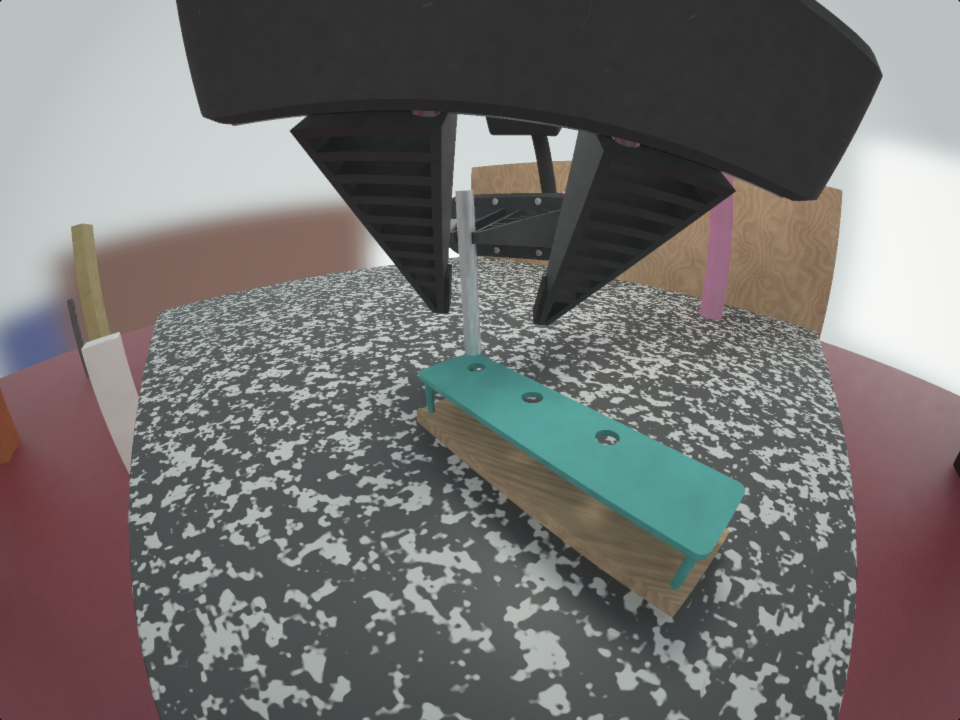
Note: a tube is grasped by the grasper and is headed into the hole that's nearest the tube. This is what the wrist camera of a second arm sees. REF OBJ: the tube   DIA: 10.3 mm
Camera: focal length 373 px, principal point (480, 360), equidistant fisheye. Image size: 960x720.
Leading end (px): (473, 352)
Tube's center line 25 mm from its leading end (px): (471, 314)
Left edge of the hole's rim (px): (466, 367)
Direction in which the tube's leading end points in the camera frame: [0.04, 0.90, 0.43]
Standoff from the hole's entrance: 10.8 mm
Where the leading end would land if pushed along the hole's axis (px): (474, 367)
